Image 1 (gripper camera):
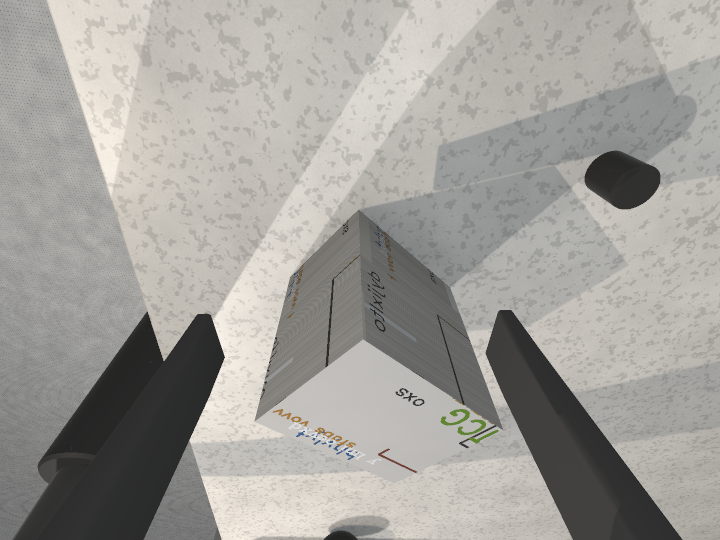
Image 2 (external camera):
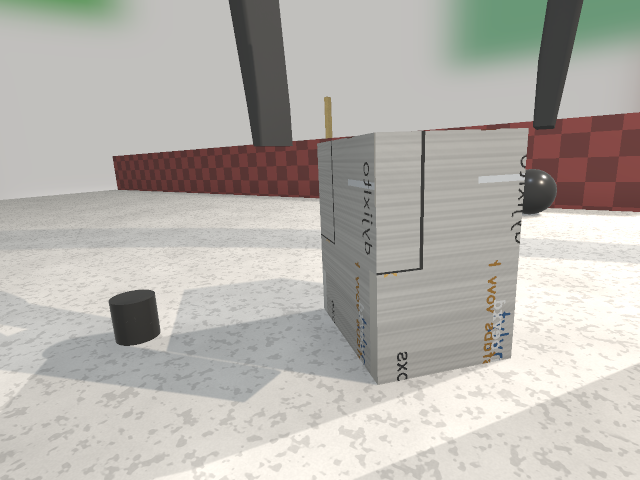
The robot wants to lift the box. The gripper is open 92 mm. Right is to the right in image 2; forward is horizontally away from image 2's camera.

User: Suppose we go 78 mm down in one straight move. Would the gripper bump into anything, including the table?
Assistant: No.
